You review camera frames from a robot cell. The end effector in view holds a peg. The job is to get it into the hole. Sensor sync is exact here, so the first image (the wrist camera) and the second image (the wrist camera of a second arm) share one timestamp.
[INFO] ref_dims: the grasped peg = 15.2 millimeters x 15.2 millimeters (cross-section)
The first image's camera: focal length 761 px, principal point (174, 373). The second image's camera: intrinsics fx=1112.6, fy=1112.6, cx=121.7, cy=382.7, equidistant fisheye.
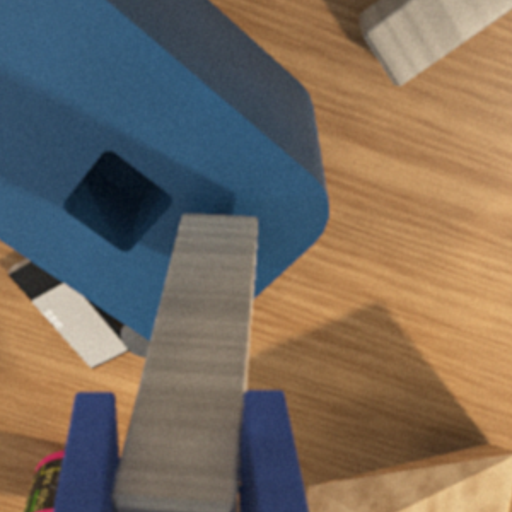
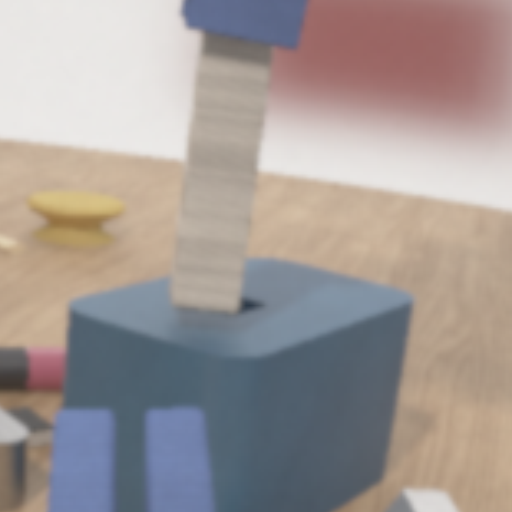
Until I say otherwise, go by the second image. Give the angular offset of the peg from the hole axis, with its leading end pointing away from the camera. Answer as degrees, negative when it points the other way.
-2
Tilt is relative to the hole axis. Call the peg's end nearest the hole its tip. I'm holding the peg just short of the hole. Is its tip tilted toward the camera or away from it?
Toward the camera.
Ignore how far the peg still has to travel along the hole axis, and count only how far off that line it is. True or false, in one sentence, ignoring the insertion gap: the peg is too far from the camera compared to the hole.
False, it is not too far from the camera.
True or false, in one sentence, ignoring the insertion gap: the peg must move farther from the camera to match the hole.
True, it must move farther from the camera.
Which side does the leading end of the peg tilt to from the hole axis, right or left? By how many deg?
Left, 2°
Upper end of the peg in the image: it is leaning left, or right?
right
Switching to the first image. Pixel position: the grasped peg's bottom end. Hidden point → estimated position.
(219, 246)
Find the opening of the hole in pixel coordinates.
(117, 203)
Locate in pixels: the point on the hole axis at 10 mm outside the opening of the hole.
(110, 227)
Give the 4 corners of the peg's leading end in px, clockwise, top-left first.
(187, 215), (253, 218), (250, 276), (187, 273)
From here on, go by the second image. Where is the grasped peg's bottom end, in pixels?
(201, 305)
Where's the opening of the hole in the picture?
(221, 302)
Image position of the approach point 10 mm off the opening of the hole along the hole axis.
(225, 263)
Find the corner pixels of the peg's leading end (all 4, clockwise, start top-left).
(171, 295), (227, 301), (233, 315), (174, 309)
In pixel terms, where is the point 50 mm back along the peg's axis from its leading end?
(230, 86)
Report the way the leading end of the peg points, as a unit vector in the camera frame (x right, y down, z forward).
[-0.11, 0.95, 0.30]
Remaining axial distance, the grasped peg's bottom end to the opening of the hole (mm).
5 mm
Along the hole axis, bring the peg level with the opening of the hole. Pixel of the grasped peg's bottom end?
(199, 324)
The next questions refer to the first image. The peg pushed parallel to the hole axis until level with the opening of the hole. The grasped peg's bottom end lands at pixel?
(220, 235)
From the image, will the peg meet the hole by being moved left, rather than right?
Yes
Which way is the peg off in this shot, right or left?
It's off to the right.
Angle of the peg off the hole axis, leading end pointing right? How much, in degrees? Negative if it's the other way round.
3
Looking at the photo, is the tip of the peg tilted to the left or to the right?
To the right.
